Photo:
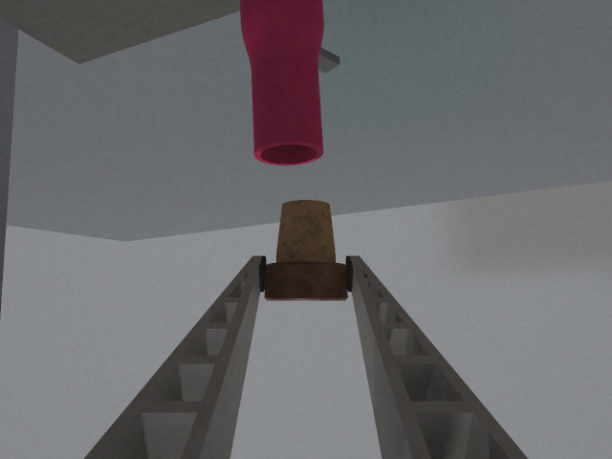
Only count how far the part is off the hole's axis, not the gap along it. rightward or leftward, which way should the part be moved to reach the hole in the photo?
leftward

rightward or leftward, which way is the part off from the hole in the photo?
rightward

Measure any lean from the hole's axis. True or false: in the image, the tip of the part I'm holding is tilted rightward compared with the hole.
True

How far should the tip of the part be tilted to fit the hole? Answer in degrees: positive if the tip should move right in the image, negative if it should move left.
-3°

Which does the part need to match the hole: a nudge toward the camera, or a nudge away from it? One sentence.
It needs a nudge away from the camera.

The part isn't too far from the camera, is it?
No, it isn't.

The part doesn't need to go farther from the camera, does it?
Yes, it does.
